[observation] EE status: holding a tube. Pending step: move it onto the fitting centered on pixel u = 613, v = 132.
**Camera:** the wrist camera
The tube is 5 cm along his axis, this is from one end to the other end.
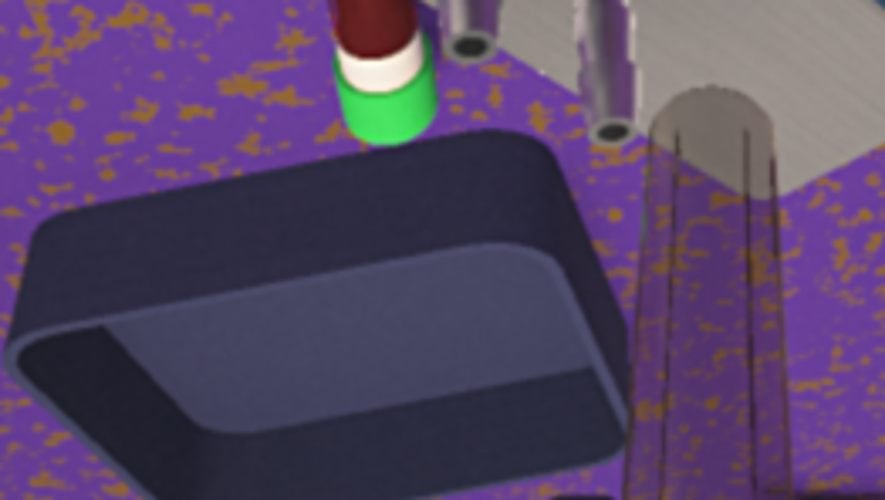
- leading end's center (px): [712, 138]
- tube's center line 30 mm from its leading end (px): [709, 390]
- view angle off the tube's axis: 37 degrees
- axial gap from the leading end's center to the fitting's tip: 3.7 mm
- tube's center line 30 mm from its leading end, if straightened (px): [758, 468]
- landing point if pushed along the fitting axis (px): [707, 104]
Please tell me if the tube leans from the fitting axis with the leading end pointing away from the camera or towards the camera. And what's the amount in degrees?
away, 20 degrees
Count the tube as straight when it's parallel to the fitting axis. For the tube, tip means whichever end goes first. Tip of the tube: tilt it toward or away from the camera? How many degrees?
Toward, 20°
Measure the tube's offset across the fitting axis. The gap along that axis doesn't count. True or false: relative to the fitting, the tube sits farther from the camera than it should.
False
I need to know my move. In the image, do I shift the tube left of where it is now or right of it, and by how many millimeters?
Left of it, 9.3 mm
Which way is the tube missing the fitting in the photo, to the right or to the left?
It's missing it to the right.
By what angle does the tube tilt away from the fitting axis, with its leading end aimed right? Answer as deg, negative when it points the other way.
+6
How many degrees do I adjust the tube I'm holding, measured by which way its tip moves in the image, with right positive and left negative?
-6°
